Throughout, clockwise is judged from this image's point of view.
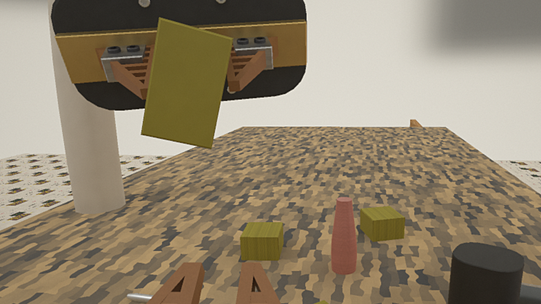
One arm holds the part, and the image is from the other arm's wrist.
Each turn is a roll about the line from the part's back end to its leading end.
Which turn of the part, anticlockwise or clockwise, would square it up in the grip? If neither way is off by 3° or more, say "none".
anticlockwise

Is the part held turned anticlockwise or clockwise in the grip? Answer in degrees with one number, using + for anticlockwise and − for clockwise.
-19
